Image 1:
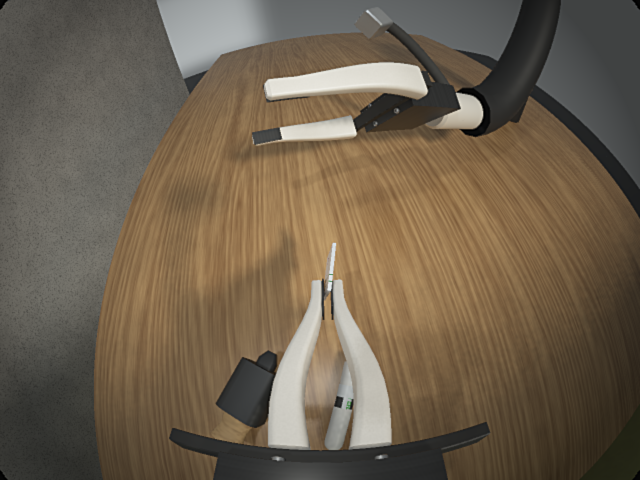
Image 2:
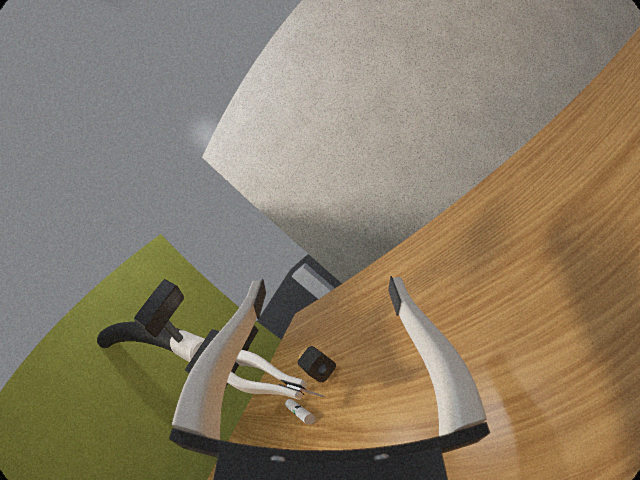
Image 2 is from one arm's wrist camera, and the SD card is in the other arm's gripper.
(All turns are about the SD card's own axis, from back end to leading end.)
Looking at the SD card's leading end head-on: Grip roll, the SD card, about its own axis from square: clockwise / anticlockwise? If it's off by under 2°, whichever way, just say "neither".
anticlockwise
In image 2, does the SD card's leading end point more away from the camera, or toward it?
toward
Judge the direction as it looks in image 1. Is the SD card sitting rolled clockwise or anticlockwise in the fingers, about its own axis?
clockwise
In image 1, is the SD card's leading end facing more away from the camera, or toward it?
away
